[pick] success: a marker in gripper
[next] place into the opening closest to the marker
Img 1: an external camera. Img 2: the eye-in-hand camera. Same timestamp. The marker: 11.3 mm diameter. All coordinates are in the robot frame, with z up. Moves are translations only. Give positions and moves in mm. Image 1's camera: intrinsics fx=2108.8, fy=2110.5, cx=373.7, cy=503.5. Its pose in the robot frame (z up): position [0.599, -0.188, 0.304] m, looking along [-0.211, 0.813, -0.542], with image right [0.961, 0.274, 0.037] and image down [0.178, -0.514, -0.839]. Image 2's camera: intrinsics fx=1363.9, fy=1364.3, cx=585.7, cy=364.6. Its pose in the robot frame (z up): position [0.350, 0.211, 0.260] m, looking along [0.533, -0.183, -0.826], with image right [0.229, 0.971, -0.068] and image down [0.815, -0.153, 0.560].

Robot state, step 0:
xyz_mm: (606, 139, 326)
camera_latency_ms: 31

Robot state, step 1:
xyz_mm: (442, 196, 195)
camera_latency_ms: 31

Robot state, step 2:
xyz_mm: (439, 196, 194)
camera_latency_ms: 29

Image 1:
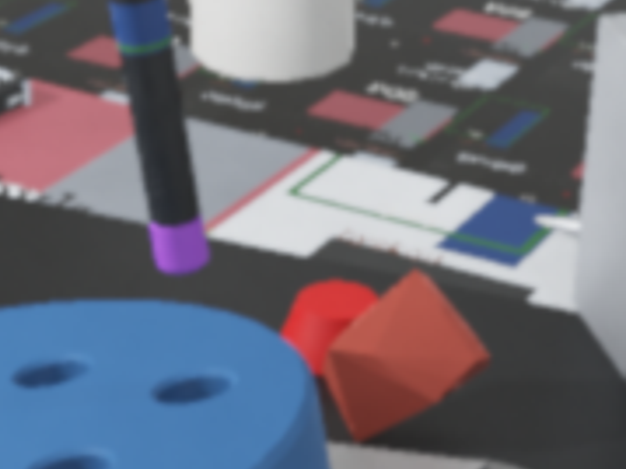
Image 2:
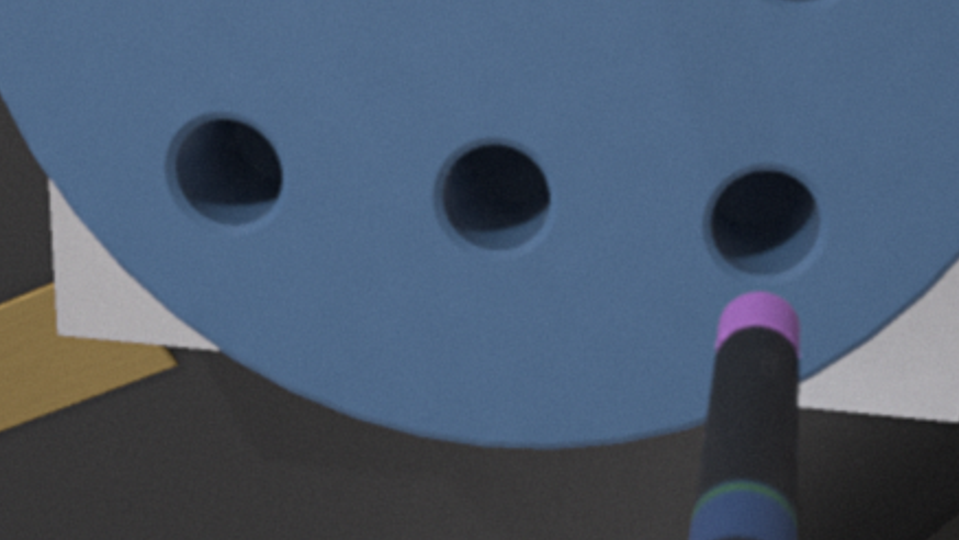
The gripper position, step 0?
(606, 139, 326)
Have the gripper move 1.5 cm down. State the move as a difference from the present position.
(0, 0, -15)
